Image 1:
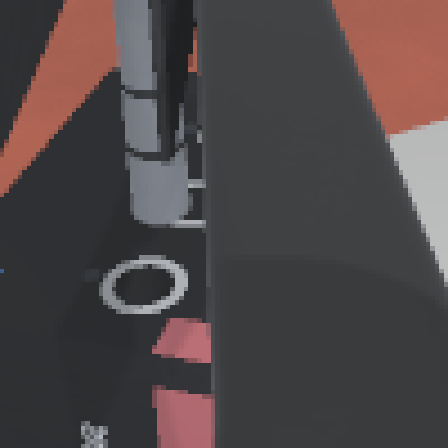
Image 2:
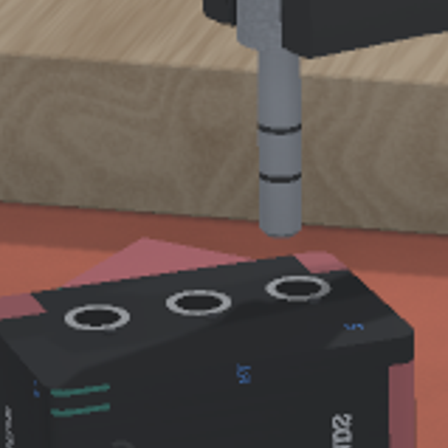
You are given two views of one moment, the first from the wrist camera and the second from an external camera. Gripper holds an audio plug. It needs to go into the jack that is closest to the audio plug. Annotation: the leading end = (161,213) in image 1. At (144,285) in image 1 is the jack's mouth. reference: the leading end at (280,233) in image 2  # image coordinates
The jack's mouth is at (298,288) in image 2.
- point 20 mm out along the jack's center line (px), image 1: (131,128)
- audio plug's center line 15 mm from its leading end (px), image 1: (152,95)
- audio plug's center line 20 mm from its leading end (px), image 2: (279,105)
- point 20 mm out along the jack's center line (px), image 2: (295,161)
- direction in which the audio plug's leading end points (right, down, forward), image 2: [-0.03, 0.87, 0.49]
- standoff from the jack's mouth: 8.4 mm
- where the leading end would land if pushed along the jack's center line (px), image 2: (282,285)
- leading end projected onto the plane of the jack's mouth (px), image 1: (166,277)
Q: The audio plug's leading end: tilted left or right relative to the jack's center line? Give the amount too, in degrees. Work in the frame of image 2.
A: 1 degree left
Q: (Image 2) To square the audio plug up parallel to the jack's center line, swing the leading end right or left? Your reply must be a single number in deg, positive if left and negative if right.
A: -1
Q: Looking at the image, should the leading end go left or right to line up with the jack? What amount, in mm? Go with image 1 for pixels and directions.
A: 2.5 mm left
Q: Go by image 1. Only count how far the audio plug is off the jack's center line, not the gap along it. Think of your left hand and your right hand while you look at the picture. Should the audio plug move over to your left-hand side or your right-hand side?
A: It should move over to the left-hand side.
